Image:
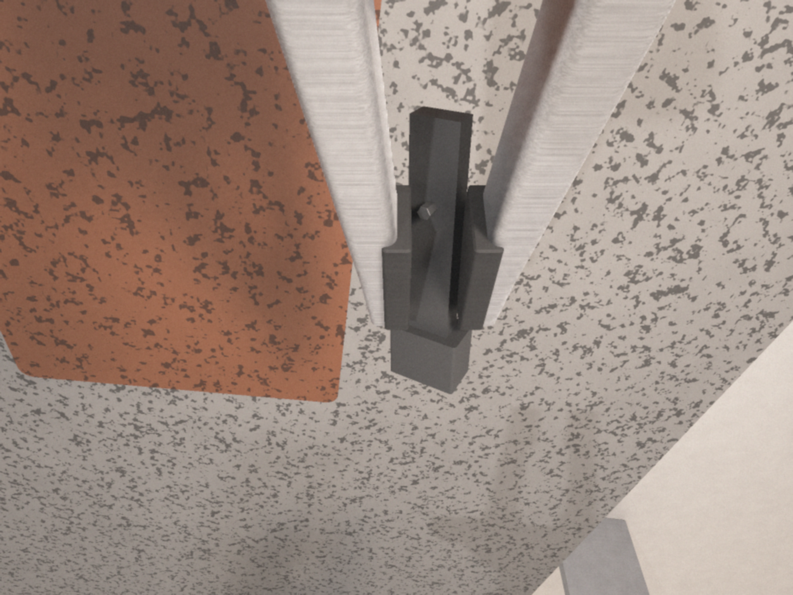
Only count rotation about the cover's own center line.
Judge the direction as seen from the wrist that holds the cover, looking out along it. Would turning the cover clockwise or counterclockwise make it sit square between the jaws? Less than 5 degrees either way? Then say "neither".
Counterclockwise
